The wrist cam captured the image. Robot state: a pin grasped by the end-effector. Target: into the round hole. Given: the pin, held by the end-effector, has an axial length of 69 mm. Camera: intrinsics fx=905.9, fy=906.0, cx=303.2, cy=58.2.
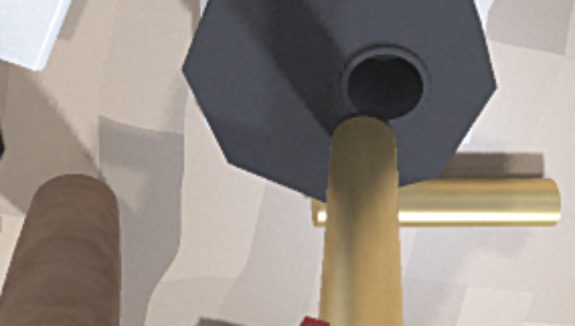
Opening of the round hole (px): (384, 87)
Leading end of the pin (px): (363, 144)
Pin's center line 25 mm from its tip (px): (362, 217)
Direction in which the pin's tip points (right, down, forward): [0.07, -0.47, 0.88]
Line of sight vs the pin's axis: 33 degrees
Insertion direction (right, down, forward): [0.07, -0.47, 0.88]
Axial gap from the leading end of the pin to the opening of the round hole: 3.0 mm
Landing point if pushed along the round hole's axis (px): (363, 136)
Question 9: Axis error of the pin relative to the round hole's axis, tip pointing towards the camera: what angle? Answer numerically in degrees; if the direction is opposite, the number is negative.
0
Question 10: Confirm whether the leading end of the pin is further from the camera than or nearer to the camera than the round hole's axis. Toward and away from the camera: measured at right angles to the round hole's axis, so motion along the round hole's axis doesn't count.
Further
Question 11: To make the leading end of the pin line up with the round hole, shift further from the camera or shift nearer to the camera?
Nearer
